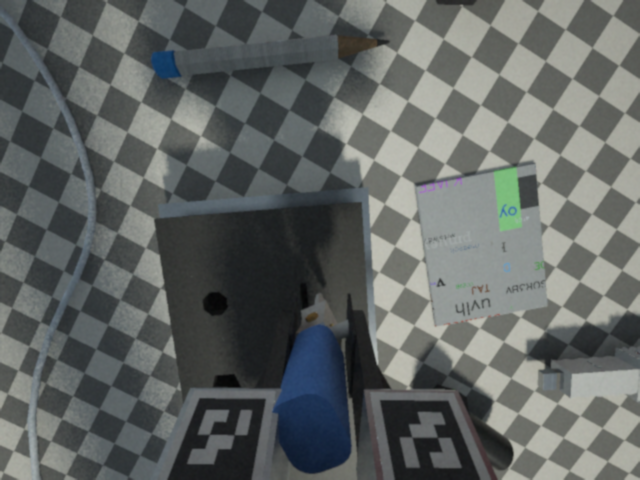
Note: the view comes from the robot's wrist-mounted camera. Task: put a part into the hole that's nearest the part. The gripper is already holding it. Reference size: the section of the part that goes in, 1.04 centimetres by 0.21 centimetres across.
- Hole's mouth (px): [304, 296]
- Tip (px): [324, 305]
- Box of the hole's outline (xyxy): [299, 283, 308, 309]
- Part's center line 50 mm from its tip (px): [313, 405]
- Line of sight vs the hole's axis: 20°
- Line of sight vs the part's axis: 22°
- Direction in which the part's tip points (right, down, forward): [0.07, -0.14, 0.99]
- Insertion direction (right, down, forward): [-0.01, -0.14, 0.99]
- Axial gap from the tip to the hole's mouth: 8 mm
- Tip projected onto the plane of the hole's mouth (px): [323, 297]

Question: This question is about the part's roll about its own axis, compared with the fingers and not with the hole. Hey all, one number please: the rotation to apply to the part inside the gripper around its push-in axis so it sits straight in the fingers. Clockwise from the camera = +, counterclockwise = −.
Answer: 26°

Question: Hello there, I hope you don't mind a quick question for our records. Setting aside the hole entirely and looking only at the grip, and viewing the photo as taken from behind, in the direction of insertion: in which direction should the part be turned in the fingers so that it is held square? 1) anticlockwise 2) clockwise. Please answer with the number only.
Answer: 2

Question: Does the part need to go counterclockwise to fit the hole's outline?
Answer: No

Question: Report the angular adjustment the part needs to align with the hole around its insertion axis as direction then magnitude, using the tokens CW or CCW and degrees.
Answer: CW 22

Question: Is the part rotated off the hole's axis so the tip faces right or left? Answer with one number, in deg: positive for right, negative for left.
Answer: 5

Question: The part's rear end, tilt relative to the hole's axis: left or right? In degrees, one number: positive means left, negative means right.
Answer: 5

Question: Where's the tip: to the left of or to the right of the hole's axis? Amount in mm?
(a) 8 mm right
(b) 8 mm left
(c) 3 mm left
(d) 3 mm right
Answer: a

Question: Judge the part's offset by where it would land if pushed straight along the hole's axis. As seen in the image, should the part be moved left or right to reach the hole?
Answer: Left
